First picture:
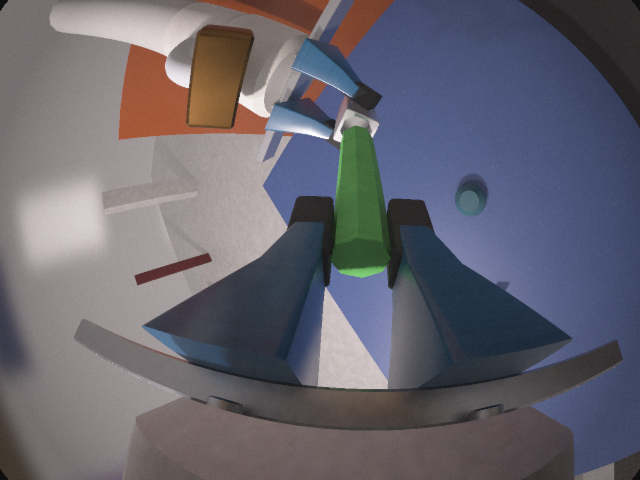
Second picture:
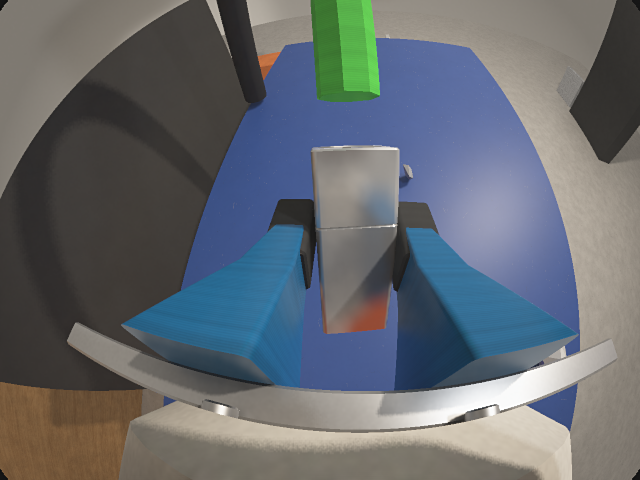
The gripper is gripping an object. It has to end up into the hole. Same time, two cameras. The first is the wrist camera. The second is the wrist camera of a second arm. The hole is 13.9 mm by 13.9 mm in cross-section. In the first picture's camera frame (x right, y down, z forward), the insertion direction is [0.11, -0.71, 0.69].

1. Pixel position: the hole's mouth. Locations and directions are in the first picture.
(356, 131)

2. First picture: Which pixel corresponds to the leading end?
(356, 139)

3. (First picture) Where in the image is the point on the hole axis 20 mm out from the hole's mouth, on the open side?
(357, 147)

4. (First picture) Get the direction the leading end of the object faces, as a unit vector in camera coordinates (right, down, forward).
[0.11, -0.71, 0.70]

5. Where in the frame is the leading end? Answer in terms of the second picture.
(348, 97)

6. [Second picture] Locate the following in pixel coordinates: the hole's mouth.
(350, 146)

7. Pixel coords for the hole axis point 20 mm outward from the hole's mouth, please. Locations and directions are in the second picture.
(345, 62)

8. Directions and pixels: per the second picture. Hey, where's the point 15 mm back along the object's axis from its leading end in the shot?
(343, 38)

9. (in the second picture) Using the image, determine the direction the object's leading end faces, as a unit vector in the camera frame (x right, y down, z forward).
[0.06, 0.92, 0.40]

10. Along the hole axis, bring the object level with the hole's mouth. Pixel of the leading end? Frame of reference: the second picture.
(350, 146)

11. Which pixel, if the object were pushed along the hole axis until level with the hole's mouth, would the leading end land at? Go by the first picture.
(356, 131)
